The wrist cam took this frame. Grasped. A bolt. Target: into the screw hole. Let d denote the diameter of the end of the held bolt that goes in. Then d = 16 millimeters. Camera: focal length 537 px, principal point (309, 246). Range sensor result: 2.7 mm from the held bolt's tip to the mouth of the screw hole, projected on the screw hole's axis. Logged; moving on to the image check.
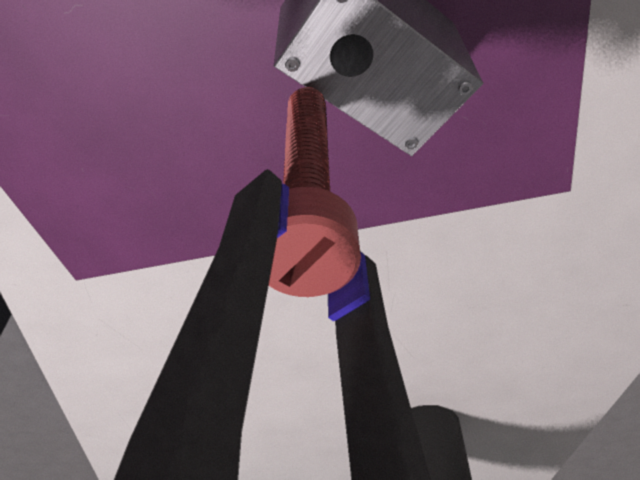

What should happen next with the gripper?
Swing the bolt's tail end 3 degrees away from the viewer, pivoting on its leading end. Move the bolt 18.9 mm to the right and 18.2 mm toward the viewer. Then push it straight in.
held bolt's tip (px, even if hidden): (307, 104)
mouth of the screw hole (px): (351, 56)
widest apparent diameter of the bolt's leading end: 35 px
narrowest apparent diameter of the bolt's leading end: 32 px
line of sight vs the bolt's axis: 25 degrees
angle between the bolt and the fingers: 0 degrees
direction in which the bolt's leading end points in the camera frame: [0.00, -0.65, 0.76]
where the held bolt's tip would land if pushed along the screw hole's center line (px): (307, 101)
